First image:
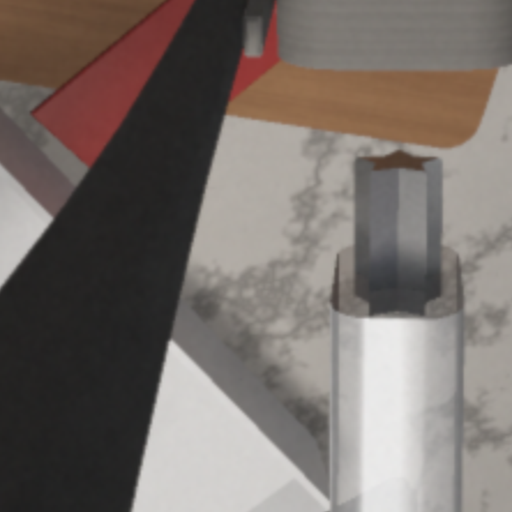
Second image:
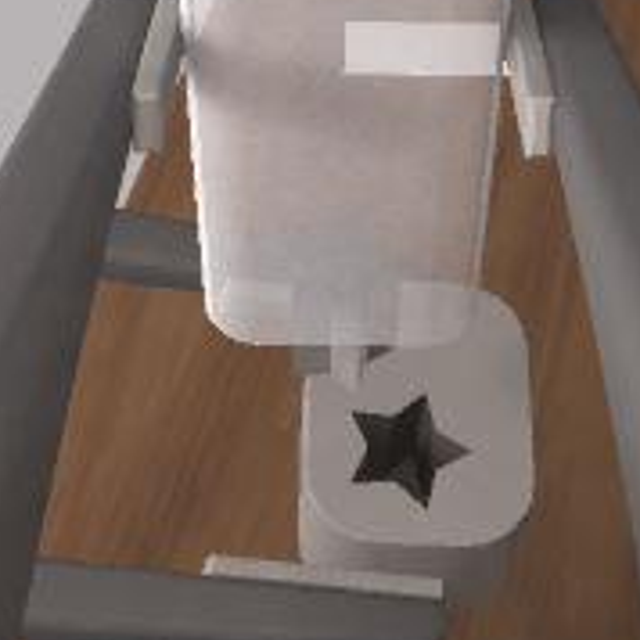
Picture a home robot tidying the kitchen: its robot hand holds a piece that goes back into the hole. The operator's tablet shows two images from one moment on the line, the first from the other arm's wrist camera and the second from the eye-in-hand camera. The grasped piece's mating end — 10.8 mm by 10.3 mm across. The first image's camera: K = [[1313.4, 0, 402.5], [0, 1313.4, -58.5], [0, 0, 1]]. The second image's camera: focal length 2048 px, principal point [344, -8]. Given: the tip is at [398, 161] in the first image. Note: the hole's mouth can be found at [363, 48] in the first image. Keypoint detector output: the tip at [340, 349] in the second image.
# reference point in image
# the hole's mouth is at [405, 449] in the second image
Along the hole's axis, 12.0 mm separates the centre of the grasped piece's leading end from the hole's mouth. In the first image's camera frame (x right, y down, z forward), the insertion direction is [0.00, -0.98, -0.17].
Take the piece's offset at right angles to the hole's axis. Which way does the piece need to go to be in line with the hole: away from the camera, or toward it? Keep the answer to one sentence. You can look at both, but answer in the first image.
It needs to go away from the camera.

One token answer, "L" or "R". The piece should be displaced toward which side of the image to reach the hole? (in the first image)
L

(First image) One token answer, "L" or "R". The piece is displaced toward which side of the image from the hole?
R

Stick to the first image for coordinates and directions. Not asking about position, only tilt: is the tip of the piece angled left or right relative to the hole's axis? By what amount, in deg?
Right, 0.6 deg

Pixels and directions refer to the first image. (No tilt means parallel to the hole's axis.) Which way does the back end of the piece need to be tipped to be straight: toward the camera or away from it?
The back end needs to be tipped away from the camera.

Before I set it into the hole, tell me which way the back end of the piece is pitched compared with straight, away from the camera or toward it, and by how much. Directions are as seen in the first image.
Toward the camera by 3.6°
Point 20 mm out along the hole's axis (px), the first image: [363, 200]
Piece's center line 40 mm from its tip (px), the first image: [396, 475]
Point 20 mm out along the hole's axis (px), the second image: [425, 351]
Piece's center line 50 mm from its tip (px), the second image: [344, 42]
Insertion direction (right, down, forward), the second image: [-0.07, 0.64, 0.77]
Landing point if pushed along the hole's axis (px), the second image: [332, 406]
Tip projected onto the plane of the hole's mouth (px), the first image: [398, 64]

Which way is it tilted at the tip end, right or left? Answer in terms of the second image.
right

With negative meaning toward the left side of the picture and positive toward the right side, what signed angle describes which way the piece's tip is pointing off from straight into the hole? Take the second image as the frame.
+3.5°

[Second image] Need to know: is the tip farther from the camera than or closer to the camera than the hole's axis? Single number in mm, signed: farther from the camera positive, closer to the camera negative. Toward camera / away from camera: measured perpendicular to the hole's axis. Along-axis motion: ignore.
3.3
